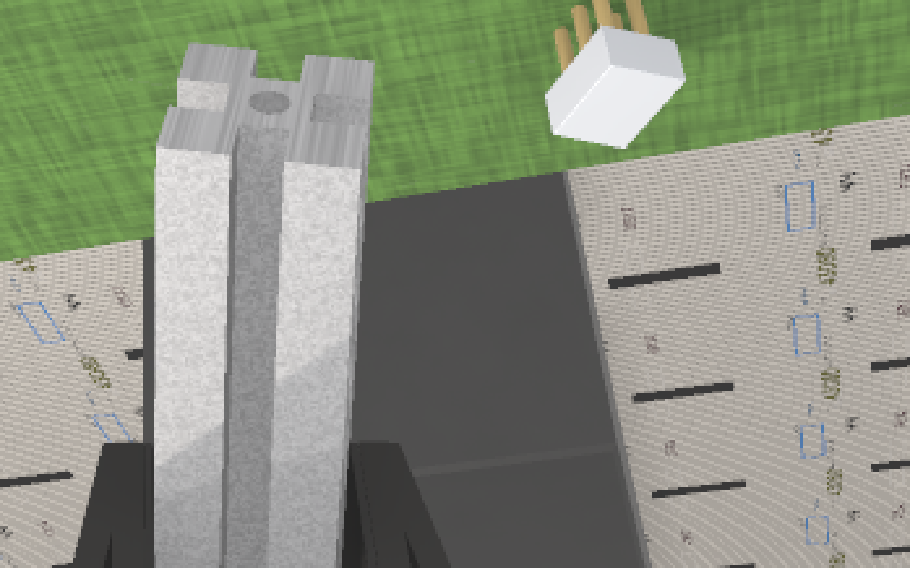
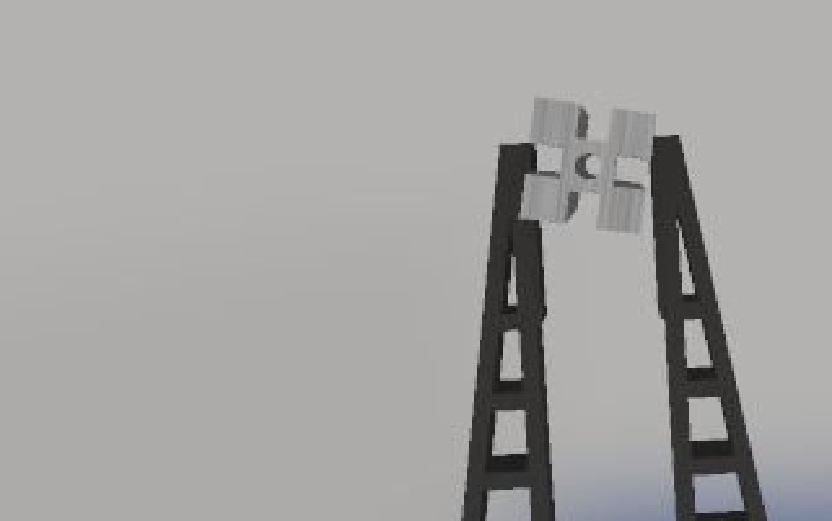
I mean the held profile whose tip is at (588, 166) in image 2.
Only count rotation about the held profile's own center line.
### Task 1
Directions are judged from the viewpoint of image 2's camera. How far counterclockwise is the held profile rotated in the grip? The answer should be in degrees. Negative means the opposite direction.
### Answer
-11

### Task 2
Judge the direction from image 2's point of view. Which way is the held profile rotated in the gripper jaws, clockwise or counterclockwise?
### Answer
Clockwise

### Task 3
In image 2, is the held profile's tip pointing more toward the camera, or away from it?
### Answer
Toward

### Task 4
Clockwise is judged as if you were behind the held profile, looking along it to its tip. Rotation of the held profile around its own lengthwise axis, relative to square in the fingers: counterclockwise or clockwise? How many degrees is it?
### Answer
Counterclockwise, 11°

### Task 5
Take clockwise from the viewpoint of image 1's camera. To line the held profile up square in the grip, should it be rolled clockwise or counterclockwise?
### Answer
Counterclockwise
